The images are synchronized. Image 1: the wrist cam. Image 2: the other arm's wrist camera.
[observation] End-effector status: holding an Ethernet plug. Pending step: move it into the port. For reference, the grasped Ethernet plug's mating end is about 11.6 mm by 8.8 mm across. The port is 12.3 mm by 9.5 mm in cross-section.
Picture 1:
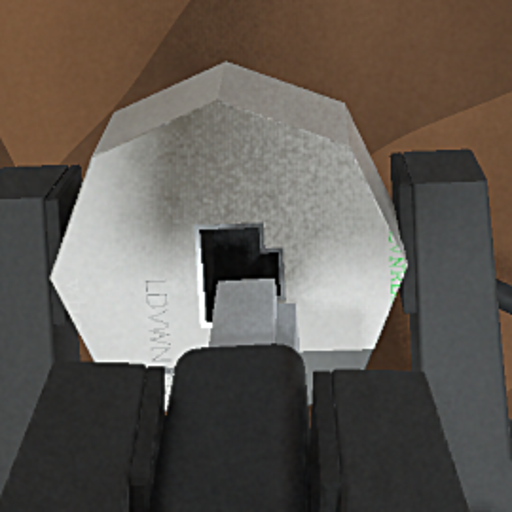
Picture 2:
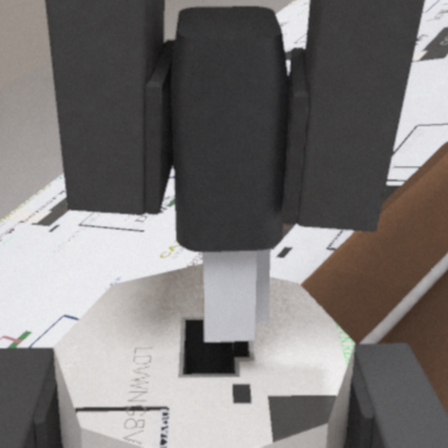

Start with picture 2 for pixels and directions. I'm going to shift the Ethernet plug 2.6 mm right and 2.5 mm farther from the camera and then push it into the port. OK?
Not yet. That move goes the wrong way. Tilt the Ethernet plug's tail end 4 deg farther from the camera, pivoting on its leading end. Move the Ethernet plug 2.6 mm left and 2.5 mm farther from the camera. Then push it straight in.
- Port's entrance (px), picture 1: (232, 275)
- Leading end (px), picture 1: (250, 323)
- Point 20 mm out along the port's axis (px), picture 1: (220, 360)
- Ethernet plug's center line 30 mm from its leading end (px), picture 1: (234, 503)
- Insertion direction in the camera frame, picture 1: [0.03, -0.17, 0.98]
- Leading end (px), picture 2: (227, 313)
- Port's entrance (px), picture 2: (209, 345)
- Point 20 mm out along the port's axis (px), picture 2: (209, 224)
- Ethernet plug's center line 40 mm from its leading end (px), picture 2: (228, 41)
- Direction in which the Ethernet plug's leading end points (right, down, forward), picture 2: [-0.01, 0.92, 0.39]
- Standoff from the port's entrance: 7.4 mm
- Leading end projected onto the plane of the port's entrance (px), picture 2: (226, 356)
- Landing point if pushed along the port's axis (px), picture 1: (253, 294)
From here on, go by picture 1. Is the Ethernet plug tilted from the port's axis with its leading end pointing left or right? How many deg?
0 deg
